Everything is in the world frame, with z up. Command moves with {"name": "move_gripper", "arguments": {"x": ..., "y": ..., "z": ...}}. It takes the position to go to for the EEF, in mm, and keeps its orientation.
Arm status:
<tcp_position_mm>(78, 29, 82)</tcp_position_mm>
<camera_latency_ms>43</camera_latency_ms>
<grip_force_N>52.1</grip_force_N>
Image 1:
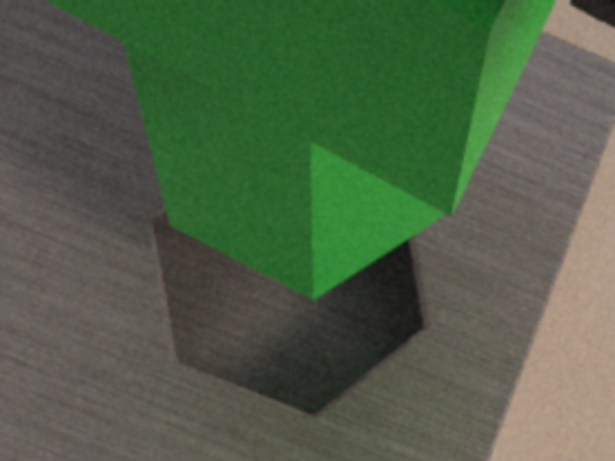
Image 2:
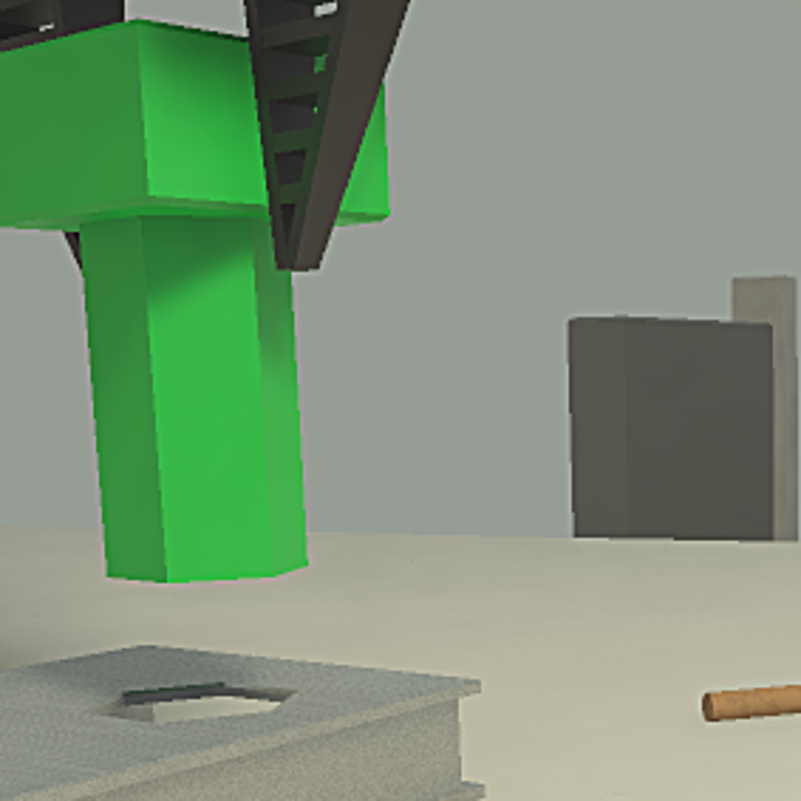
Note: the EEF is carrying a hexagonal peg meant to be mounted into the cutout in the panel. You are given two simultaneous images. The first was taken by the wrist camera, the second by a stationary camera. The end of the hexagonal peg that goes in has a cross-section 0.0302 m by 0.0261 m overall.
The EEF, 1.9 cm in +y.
{"name": "move_gripper", "arguments": {"x": 78, "y": 48, "z": 82}}
